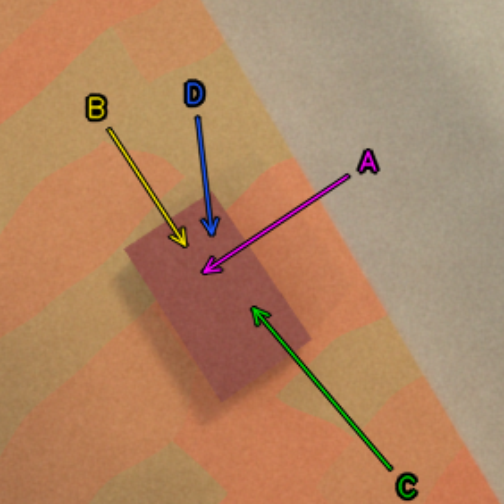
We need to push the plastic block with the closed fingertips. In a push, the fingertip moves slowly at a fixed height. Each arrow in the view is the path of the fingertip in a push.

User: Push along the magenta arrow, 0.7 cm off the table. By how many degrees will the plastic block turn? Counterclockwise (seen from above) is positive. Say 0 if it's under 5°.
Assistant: 22
